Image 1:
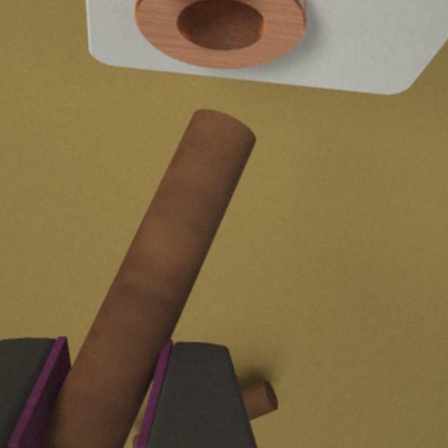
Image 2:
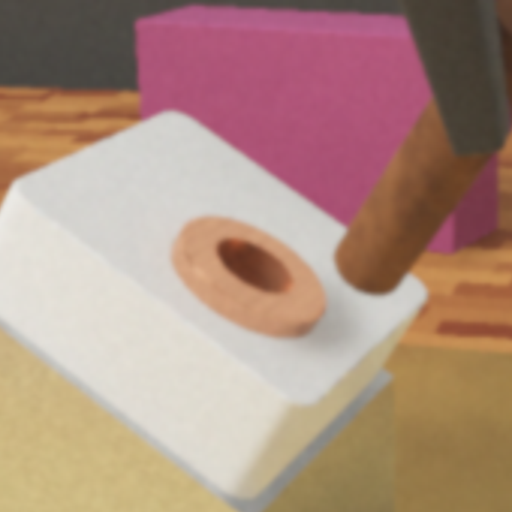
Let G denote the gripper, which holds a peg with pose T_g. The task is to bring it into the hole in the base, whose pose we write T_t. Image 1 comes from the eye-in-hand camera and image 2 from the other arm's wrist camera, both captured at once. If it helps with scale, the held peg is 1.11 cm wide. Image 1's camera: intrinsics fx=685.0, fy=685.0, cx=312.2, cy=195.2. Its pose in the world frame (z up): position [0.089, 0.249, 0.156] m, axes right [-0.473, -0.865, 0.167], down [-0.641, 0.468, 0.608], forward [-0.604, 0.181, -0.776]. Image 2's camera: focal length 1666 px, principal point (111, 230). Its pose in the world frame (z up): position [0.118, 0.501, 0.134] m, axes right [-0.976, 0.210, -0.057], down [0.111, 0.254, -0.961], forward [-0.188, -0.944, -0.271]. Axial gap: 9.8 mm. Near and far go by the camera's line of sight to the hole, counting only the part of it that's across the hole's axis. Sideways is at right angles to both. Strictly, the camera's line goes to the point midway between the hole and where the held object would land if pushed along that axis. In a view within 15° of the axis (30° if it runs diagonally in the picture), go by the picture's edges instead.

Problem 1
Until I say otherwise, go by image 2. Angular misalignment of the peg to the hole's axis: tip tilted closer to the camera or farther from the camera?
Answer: farther
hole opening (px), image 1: (221, 26)
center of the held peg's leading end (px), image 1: (224, 128)
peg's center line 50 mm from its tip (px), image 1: (85, 433)
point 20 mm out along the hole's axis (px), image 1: (220, 148)
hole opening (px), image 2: (254, 265)
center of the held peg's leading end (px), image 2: (368, 265)
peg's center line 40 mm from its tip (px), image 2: (486, 90)
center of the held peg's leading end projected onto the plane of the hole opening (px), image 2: (336, 315)
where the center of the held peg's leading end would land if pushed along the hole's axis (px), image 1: (225, 75)
